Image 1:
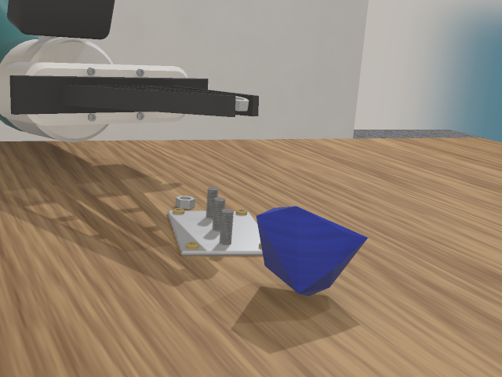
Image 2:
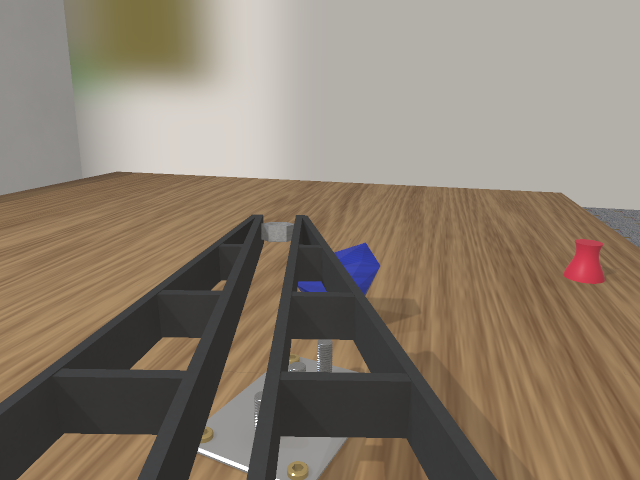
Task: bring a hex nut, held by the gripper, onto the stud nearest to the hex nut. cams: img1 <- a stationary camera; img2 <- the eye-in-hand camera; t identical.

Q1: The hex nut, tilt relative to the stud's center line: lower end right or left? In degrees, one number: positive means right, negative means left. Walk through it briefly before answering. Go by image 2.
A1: Lower end at (278, 239)
10 mm back along its center line: (278, 208)
If it were straight, that would be at (277, 209)
The difference has a component of 0.3 px right
At about 3.17 px/mm, that's 0.3 / 3.17 = 0.1 mm
Its top leans asin(0.1 / 10) = 1° that way, so its lower end points left
So: -1
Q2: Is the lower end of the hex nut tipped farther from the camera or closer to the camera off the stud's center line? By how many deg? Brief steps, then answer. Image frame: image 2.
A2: Lower end at (278, 239)
10 mm back along its center line: (278, 208)
If it were straight, that would be at (277, 209)
The difference has a component of 0.7 px farther from the camera
At about 0.64 px/mm, that's 0.7 / 0.64 = 1.1 mm
Its top leans asin(1.1 / 10) = 6° that way, so its lower end points closer to the camera
So: 6 degrees closer
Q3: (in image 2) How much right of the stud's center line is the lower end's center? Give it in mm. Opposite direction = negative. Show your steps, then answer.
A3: Lower end at (278, 239), stud at (297, 365)
Gap along the axis ≈ 44.6 mm
Pushed straight on, it lands at (279, 365)
Its miss has a component of 18.5 px left
Scale that way ≈ 2.92 px/mm
Offset = 18.5 / 2.92 = 6.3 mm
So: -6.3
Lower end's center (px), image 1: (236, 108)
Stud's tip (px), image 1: (219, 198)
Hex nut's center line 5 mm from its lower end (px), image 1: (238, 98)
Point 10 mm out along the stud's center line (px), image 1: (221, 179)
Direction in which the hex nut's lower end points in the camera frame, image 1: [-0.14, 0.94, 0.31]
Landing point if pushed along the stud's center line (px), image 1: (230, 197)
